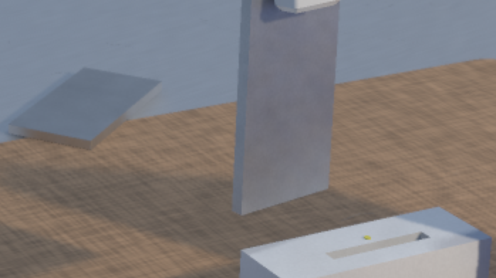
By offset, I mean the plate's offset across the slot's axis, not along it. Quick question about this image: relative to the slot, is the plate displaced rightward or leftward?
It's displaced leftward.
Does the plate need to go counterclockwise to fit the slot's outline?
No
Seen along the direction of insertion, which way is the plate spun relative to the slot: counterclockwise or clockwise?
It's spun counterclockwise.
